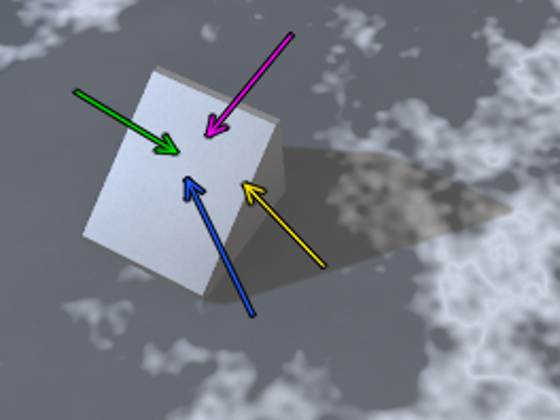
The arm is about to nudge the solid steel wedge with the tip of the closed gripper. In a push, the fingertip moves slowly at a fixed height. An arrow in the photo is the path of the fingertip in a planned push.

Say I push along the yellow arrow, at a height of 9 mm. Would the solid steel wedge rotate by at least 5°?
Yes.
